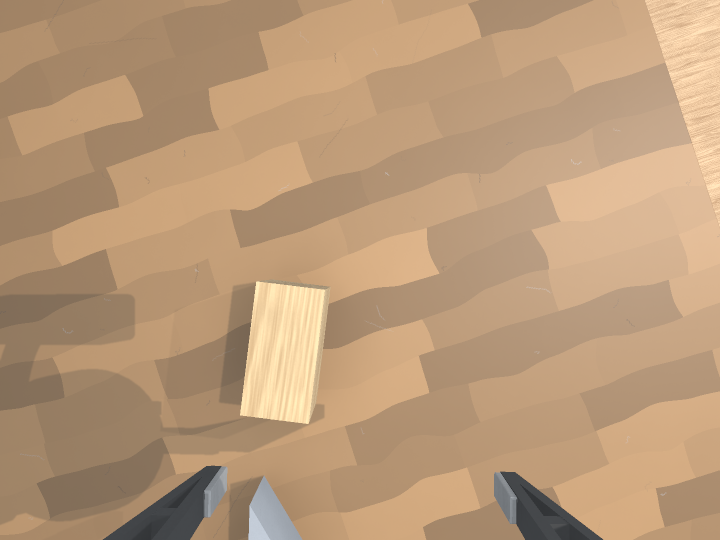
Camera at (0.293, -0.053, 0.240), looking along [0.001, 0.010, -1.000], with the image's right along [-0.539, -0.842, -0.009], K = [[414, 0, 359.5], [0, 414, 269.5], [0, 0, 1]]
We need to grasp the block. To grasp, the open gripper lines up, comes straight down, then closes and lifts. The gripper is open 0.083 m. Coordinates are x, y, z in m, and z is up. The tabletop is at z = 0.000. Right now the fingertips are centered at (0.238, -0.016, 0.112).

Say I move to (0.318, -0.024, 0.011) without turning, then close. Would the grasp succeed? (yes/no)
no

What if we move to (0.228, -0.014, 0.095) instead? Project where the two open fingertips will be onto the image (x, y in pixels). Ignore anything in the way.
(252, 482) and (488, 487)

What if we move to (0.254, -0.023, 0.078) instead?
(248, 391) and (459, 395)

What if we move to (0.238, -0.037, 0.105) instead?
(288, 433) and (542, 438)

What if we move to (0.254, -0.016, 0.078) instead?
(232, 399) and (444, 403)

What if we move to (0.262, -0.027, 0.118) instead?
(209, 401) and (488, 406)

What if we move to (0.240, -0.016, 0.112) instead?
(224, 473) and (490, 478)

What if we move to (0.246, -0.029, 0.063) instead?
(279, 389) and (472, 392)

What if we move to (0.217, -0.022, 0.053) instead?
(305, 444) and (488, 448)
